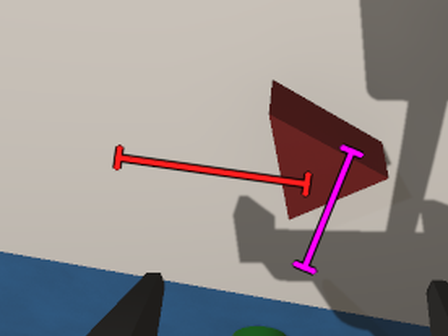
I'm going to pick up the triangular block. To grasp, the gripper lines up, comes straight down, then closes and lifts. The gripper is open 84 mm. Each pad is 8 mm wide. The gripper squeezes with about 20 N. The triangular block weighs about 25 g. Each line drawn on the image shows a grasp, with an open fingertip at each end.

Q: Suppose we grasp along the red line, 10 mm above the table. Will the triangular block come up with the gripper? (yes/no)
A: no
